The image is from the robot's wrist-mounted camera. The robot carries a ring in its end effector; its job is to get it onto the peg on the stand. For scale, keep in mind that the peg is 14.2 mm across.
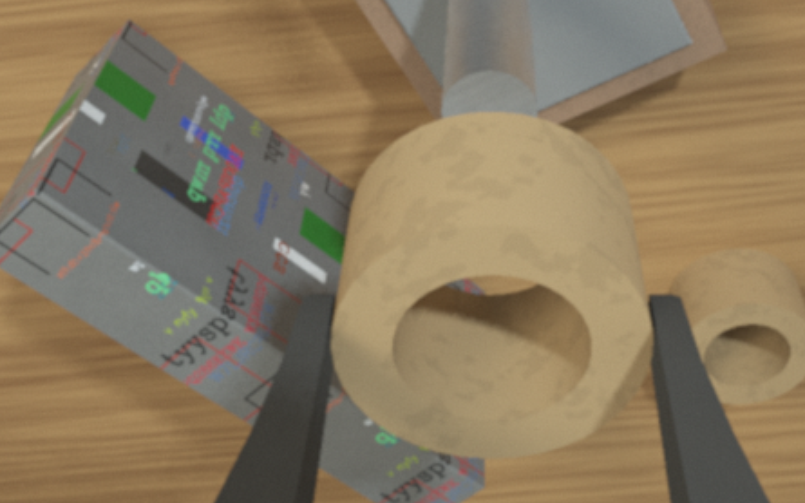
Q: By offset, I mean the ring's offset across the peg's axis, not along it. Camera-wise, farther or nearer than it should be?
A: Nearer

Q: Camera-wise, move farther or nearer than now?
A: Farther
